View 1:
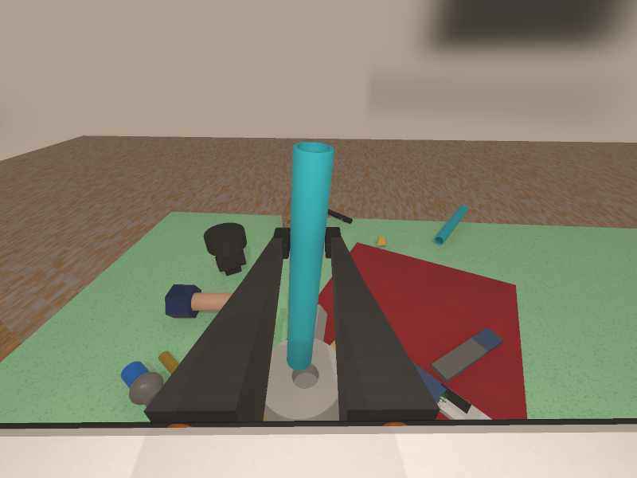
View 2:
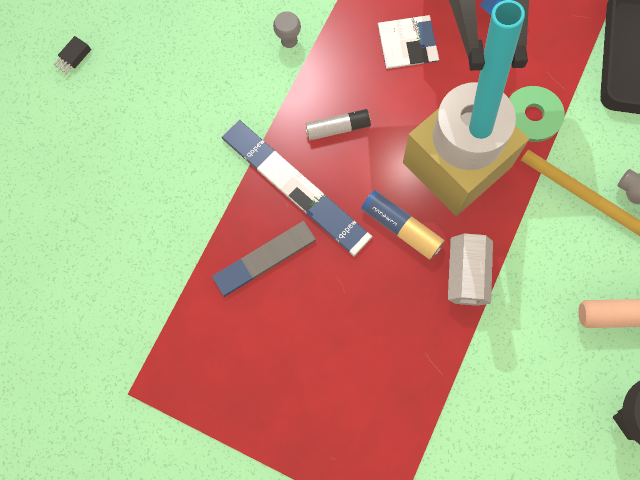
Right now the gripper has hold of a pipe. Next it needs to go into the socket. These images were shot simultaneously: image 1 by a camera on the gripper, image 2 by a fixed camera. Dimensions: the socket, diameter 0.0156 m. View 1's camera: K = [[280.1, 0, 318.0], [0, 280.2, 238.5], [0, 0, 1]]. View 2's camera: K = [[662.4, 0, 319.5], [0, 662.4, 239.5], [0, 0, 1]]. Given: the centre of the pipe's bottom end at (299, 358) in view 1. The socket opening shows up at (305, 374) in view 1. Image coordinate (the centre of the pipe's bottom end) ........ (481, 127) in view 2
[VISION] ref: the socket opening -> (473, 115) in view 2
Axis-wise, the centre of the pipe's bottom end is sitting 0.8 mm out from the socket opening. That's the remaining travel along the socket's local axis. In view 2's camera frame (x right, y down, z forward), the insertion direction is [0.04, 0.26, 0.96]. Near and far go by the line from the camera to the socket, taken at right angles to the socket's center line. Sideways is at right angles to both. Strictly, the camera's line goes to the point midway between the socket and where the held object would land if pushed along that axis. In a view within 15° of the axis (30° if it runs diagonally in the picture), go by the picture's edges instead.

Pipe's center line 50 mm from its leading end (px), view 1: (303, 300)
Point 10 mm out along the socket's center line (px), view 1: (304, 364)
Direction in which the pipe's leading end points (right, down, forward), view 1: [-0.08, 0.83, 0.55]
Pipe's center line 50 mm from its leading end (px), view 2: (489, 92)
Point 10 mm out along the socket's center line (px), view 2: (475, 108)
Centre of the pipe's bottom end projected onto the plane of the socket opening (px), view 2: (480, 128)
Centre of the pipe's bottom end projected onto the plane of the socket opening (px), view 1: (299, 359)

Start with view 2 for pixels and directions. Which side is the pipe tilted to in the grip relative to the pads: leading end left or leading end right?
Right

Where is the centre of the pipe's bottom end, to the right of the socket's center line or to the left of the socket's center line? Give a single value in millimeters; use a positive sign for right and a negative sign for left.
7.9

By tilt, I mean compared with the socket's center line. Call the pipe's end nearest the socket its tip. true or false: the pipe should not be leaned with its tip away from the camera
true

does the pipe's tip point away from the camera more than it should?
yes

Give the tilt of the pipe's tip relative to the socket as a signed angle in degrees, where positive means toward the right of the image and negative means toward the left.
+5°

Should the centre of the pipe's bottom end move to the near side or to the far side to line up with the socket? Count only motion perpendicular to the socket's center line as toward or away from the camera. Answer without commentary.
Far side

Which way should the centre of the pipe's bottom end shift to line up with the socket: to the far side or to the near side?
Far side
